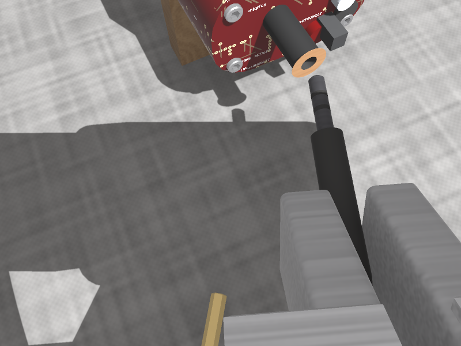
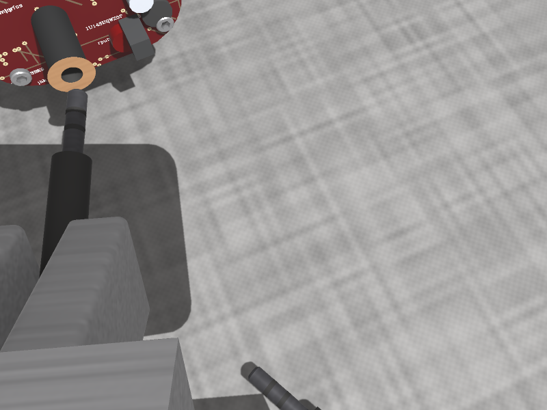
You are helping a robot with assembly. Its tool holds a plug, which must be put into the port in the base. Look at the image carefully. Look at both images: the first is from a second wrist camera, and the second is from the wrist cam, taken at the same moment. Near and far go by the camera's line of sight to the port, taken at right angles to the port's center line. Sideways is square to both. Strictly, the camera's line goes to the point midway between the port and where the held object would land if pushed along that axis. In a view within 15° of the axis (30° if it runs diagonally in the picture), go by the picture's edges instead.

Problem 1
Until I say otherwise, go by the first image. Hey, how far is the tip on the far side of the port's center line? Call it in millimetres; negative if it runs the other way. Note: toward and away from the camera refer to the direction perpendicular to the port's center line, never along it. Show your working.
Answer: The first image: tip at (315,78), port at (308,63)
The second image: tip at (77,92), port at (72,74)
Let g be the gap along the axis, d the offset away from the first image's camera, and s the offset to the right in the first image
s ≈ -0.6 mm
In the first image it looks 3.5 mm out along the axis: 0.88 g + 0.48 d = 3.5
In the second image it looks -0.2 mm across the axis (right is positive): 0.58 d + 0.82 s = -0.2
Solving: g = 3.7 mm, d = 0.5 mm
Answer: 0.5
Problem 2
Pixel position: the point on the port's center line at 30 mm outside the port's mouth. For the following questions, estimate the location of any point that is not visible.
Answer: (388,174)
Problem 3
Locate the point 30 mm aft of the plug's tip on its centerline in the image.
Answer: (340,209)
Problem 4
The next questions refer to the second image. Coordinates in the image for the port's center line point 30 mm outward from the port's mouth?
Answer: (124,206)
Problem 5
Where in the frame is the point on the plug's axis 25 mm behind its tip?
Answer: (67,219)
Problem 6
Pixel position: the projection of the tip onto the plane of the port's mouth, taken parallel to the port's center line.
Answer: (72,78)
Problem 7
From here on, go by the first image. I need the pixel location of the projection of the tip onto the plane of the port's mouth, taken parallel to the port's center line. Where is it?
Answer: (307,65)
